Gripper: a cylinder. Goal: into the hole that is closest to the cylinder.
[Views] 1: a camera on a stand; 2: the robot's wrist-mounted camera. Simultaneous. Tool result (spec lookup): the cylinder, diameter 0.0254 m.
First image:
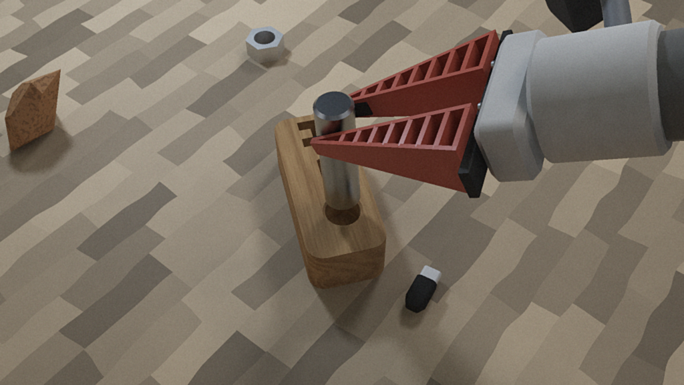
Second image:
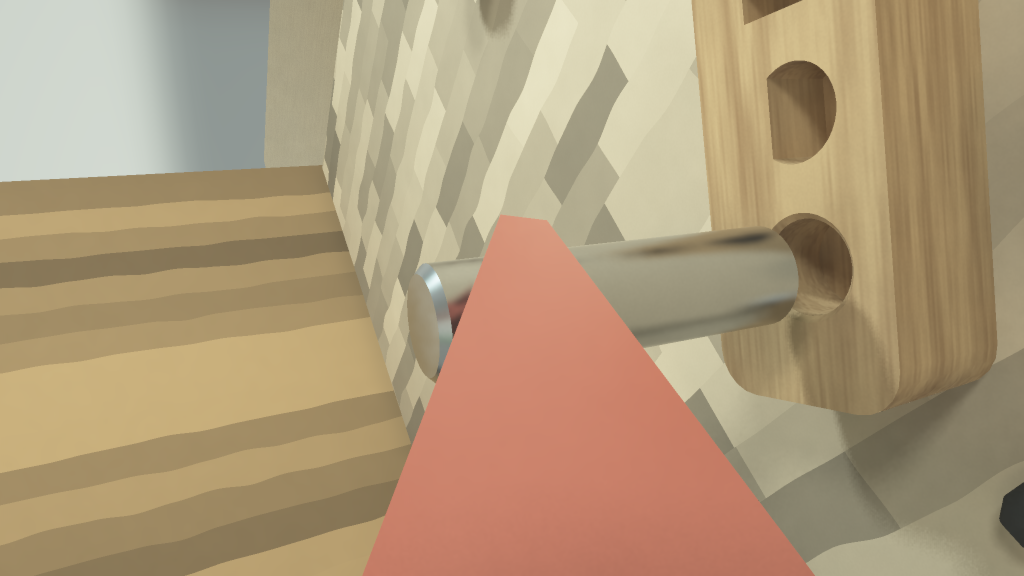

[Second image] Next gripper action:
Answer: Swing the cylinder's tail end 3° toward the camera, pivoting on its leading end. Then guide it straight in.
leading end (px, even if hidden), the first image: (342, 197)
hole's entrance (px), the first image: (342, 209)
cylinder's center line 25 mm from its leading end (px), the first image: (340, 174)
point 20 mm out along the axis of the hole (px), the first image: (342, 192)
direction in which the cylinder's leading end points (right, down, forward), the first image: [0.06, 0.63, 0.78]
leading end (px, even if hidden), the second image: (765, 274)
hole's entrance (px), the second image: (804, 268)
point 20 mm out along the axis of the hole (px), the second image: (749, 277)
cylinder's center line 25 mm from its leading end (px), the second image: (686, 286)
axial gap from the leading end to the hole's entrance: 14.3 mm
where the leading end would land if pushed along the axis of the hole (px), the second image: (804, 268)
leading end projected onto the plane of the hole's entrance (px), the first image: (342, 209)
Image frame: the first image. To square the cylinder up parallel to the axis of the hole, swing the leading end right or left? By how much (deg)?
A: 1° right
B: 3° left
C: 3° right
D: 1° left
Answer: B
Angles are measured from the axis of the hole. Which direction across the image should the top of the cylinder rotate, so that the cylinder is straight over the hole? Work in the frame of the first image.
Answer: Right
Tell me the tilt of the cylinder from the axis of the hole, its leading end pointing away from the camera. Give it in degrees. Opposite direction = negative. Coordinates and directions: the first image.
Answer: 0
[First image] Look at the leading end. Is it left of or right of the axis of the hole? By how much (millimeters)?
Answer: 0.0 mm
